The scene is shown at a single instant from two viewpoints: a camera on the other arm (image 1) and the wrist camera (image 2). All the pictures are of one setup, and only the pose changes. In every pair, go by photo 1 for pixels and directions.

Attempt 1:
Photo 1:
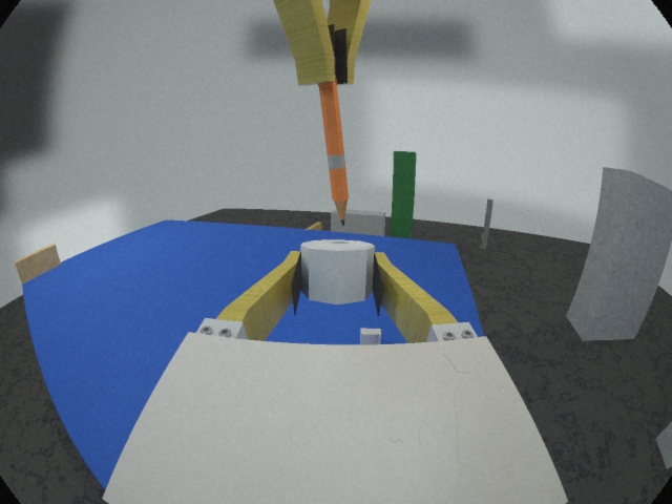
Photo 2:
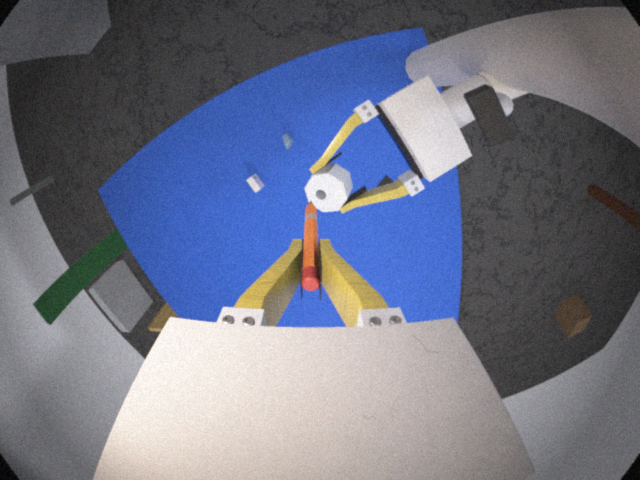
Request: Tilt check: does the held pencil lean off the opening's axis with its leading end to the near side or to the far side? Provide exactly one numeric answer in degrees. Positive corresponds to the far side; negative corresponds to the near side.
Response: 19.7
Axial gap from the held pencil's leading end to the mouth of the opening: 10.4 mm

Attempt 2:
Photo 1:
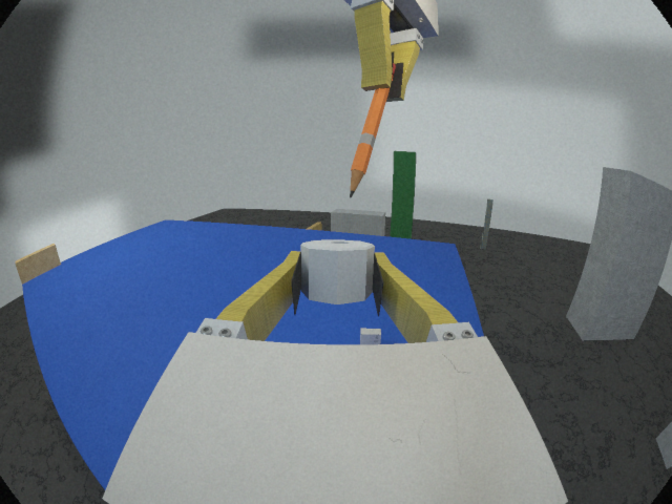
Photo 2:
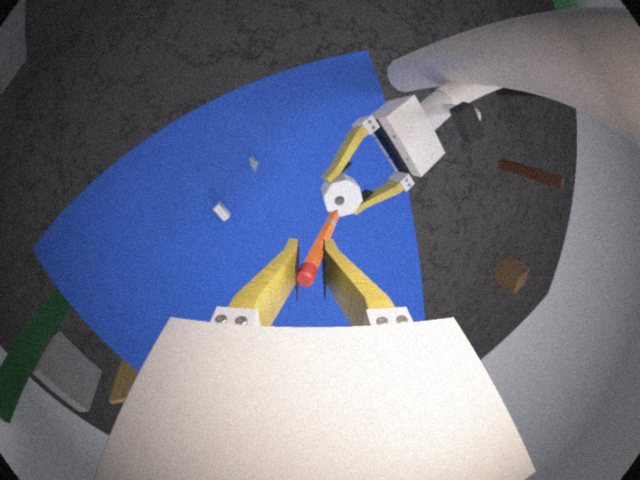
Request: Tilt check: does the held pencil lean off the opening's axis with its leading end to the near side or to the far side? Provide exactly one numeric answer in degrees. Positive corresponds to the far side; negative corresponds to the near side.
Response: -10.9
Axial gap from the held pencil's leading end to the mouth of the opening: 29.0 mm

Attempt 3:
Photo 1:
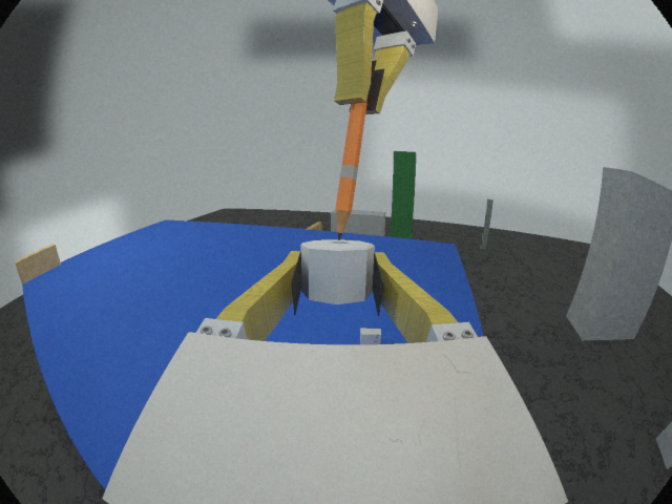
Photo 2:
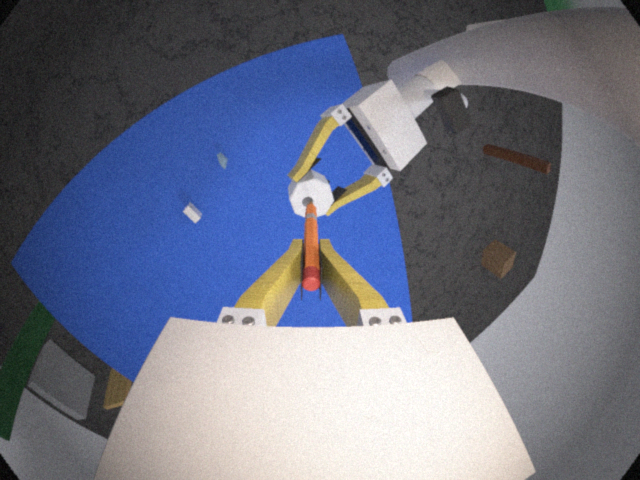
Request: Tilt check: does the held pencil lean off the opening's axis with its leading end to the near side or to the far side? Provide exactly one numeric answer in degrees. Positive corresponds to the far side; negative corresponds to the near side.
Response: -3.9
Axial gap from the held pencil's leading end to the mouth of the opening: 1.8 mm

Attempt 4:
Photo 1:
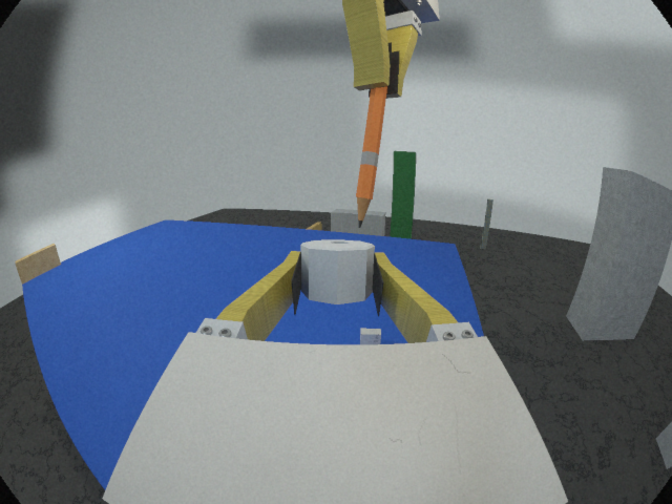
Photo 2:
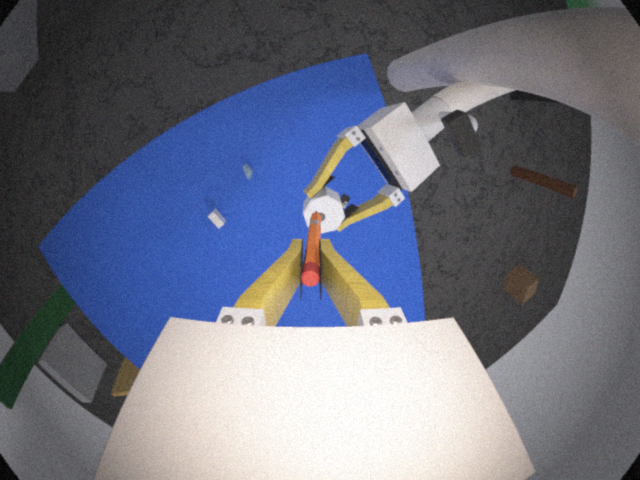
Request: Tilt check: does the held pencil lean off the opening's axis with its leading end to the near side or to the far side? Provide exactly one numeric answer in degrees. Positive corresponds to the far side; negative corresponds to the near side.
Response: 1.8
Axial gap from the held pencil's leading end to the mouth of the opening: 9.9 mm
